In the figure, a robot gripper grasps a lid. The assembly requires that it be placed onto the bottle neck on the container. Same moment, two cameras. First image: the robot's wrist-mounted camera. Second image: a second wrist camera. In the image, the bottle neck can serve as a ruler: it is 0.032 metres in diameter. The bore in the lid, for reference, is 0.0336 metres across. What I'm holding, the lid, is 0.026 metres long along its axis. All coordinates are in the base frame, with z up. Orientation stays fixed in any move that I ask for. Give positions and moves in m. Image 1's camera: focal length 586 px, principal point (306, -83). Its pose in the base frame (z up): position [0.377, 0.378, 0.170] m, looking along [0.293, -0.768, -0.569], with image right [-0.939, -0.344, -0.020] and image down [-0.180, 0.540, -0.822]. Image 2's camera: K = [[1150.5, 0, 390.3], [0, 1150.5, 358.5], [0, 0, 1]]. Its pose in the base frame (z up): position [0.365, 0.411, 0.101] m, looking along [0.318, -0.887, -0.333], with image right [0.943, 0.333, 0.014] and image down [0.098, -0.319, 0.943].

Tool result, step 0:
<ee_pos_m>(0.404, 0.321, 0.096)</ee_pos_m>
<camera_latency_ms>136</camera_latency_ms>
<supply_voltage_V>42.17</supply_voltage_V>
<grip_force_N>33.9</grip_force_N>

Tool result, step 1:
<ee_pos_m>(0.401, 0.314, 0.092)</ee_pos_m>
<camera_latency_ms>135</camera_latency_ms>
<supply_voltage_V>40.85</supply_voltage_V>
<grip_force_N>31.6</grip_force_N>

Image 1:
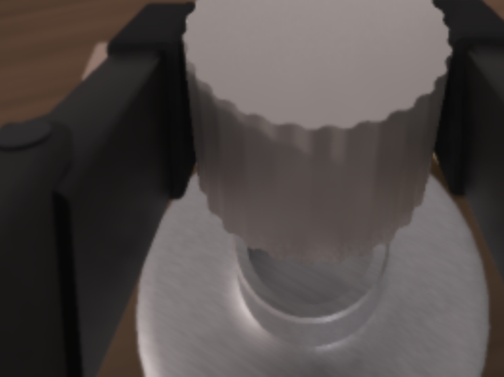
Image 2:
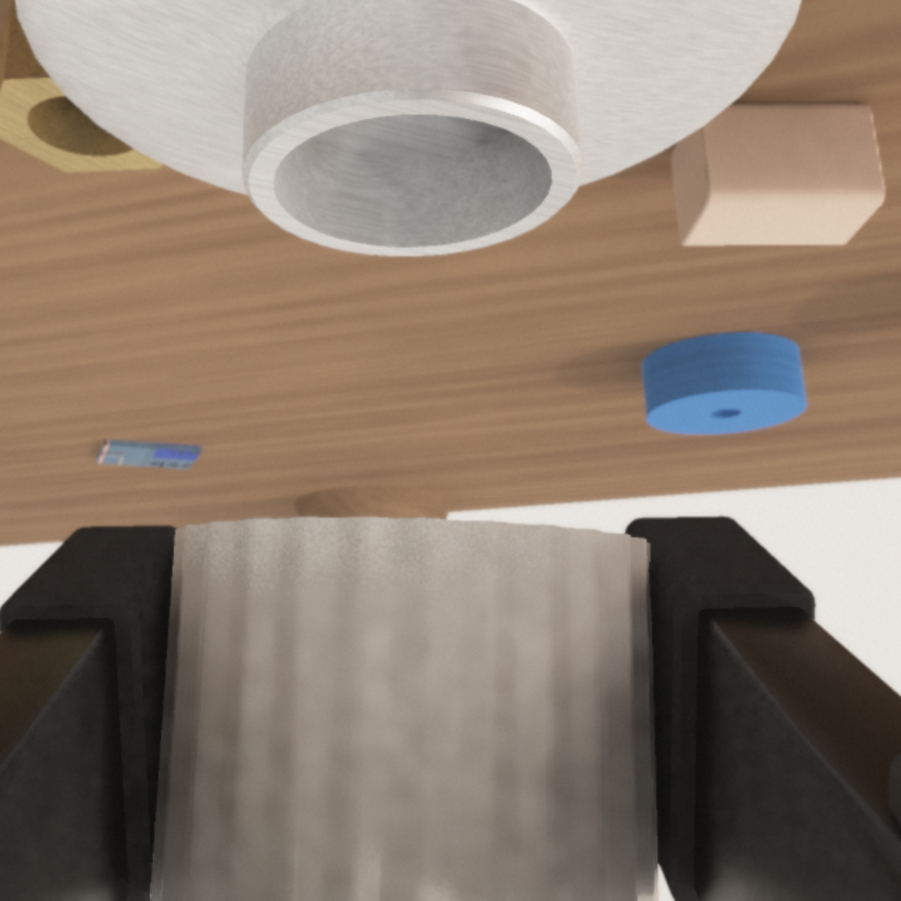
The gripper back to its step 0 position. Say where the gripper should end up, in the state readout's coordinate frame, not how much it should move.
(0.404, 0.321, 0.096)

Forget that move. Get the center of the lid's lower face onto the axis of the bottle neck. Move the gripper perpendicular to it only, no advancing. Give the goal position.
(0.403, 0.311, 0.092)

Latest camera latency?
135 ms
